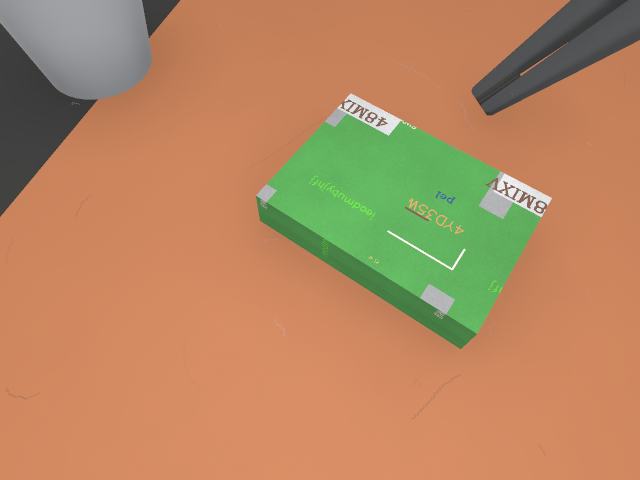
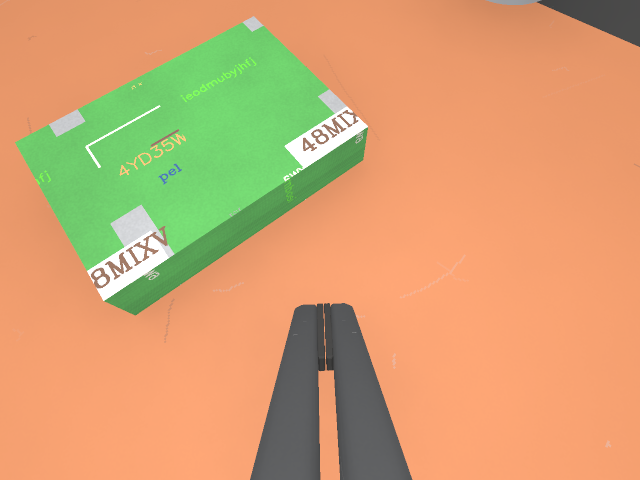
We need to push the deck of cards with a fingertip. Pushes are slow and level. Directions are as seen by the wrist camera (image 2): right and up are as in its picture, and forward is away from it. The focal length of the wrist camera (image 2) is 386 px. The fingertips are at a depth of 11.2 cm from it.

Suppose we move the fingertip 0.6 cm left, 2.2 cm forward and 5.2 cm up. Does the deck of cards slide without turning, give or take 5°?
No.
